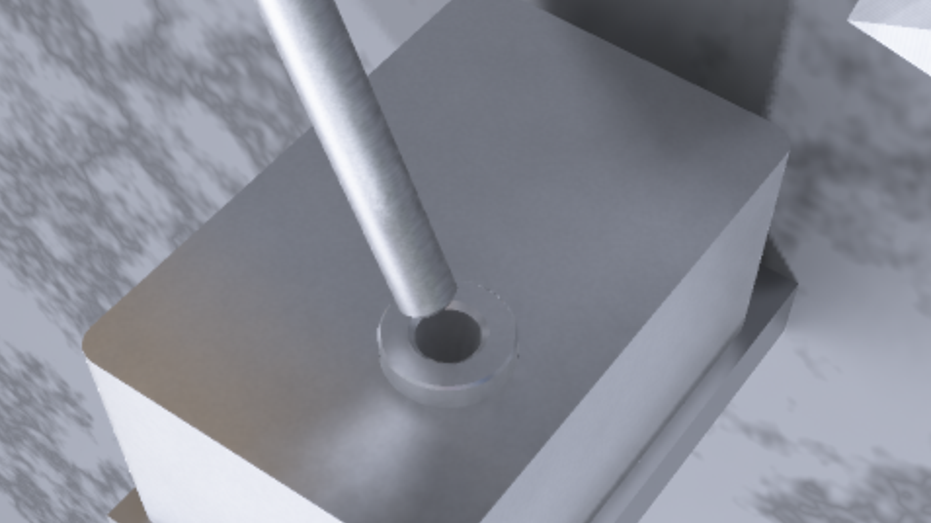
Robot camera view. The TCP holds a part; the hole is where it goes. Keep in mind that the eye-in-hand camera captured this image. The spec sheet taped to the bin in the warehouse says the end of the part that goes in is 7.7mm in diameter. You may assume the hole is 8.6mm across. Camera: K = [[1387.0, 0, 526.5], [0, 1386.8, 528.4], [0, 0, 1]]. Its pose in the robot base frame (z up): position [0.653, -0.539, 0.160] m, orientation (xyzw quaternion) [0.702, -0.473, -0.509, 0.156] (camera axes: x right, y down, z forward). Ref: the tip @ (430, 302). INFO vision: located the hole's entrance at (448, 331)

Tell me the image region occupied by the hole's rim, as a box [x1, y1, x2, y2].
[414, 305, 481, 358]
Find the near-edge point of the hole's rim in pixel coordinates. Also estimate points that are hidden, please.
(449, 358)
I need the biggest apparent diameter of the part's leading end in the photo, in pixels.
47 px
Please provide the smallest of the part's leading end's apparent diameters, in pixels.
25 px
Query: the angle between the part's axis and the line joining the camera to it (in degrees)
58°
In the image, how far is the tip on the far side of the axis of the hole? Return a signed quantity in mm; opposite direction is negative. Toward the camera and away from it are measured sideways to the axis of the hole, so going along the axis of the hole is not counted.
0.8
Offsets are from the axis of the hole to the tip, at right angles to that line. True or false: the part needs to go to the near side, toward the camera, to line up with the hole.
True
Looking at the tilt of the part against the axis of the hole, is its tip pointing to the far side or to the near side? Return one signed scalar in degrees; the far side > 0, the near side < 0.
-17
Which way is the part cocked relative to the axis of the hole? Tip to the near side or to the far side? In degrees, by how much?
near side, 17°
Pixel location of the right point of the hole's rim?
(481, 330)
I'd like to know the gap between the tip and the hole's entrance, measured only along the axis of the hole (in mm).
4.8 mm
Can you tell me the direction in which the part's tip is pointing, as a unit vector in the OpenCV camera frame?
[0.31, 0.68, 0.67]
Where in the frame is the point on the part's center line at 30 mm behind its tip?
(333, 86)
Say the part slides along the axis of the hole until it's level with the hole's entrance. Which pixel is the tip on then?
(431, 326)
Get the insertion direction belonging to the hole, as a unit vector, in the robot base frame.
[-1.00, 0.00, 0.00]
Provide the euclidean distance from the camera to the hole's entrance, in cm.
17.8 cm
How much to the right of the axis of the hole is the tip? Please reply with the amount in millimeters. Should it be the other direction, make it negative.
-2.1
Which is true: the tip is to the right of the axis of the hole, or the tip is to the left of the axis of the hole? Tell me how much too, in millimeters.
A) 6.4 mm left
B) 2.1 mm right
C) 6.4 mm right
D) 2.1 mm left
D
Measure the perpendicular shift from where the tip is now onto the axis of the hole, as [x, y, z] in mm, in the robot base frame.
[0.0, -2.1, -0.6]
